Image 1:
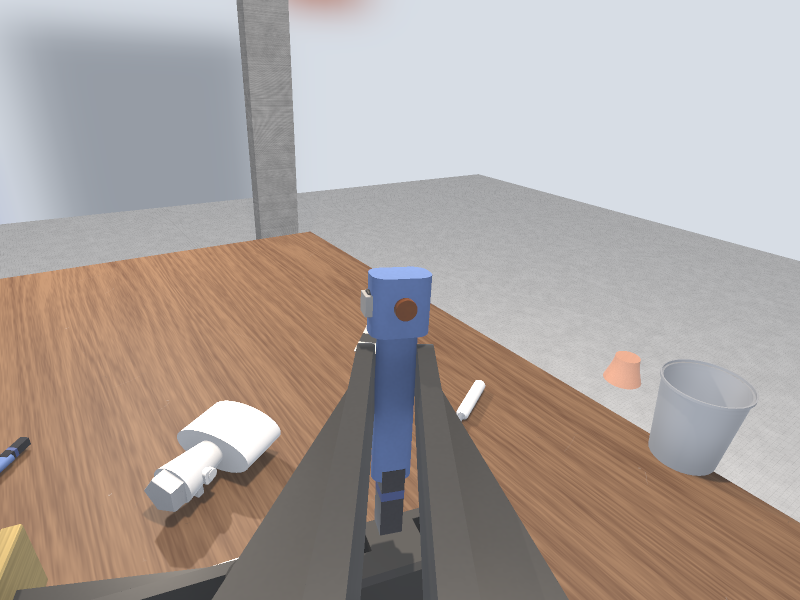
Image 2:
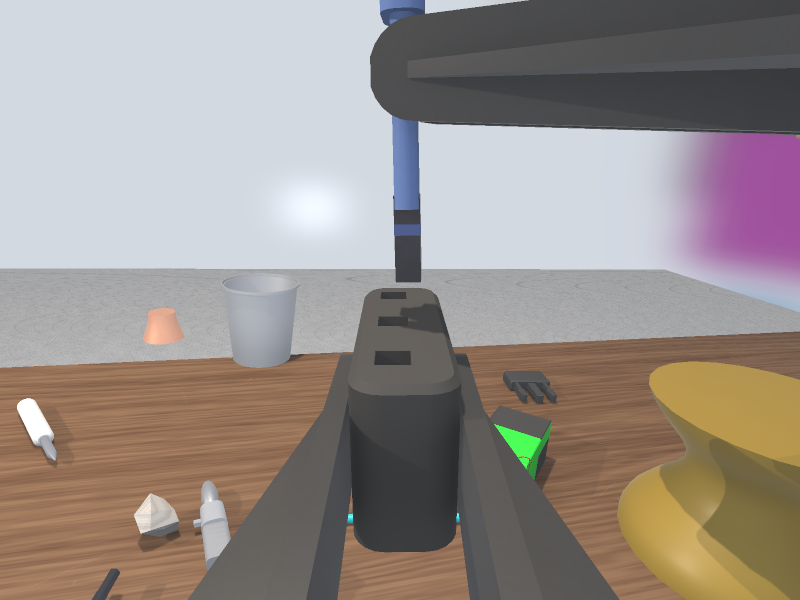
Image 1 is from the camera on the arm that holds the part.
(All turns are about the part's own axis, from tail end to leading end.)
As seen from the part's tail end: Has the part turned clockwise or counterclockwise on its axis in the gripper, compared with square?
counterclockwise
